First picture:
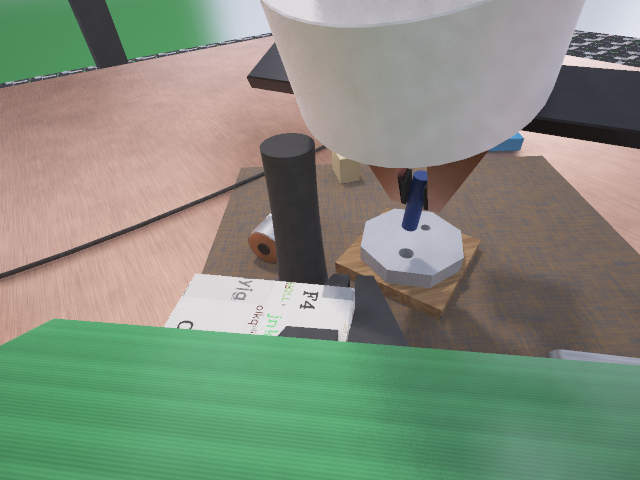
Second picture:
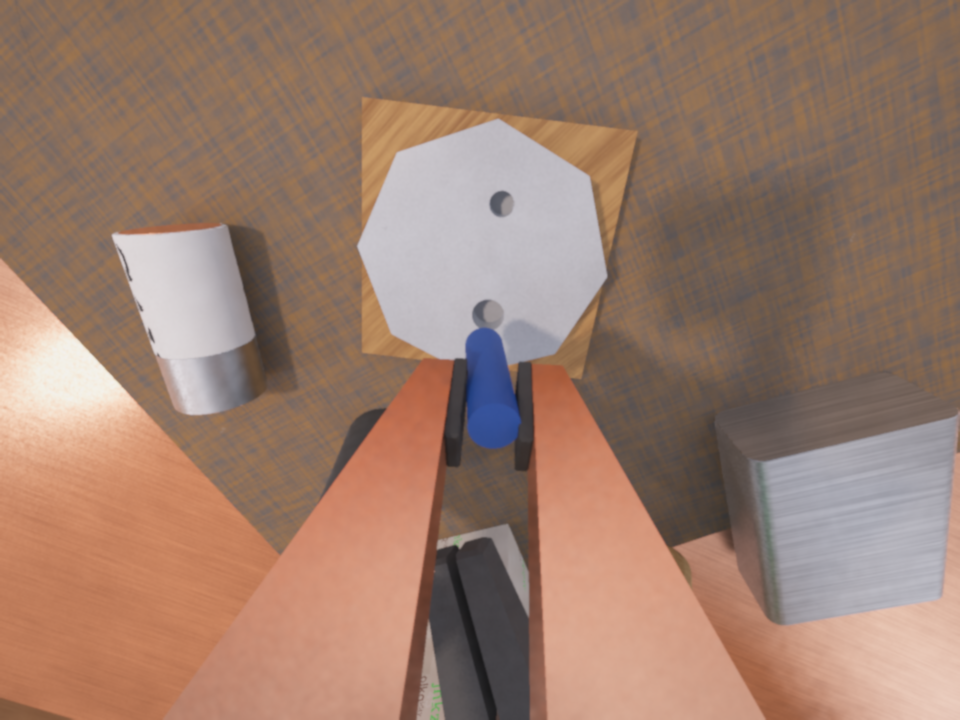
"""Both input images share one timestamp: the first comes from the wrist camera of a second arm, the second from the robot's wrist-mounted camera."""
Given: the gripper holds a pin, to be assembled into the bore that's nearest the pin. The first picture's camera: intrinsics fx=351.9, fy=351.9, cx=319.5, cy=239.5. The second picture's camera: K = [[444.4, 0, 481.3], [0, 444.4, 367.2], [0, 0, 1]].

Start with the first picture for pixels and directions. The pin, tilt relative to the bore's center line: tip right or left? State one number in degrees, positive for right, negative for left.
-5
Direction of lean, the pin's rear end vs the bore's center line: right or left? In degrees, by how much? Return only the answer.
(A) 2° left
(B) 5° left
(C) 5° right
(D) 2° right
C
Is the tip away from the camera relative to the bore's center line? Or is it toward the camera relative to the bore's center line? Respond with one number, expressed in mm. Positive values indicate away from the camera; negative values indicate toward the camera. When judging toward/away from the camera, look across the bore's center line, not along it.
0
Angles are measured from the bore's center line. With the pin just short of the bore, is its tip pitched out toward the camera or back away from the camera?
Back away from the camera
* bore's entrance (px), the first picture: x=406, y=253
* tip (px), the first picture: x=409, y=226
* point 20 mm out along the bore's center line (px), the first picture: x=410, y=226
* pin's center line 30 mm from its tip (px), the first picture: x=421, y=180
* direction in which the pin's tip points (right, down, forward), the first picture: [-0.01, 0.71, 0.70]
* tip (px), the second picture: x=483, y=345
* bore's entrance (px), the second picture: x=488, y=315
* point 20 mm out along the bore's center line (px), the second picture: x=485, y=342
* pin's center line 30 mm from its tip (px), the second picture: x=493, y=416
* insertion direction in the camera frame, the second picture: [0.04, -0.41, 0.91]
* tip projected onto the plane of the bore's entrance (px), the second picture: x=487, y=317
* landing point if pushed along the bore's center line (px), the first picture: x=405, y=253
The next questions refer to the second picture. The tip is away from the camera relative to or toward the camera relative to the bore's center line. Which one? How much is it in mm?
away, 1 mm
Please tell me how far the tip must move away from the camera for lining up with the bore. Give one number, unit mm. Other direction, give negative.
-1
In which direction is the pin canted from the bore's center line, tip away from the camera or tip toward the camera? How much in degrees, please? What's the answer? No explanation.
toward, 1°
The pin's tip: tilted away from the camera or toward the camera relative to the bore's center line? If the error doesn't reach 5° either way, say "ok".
ok
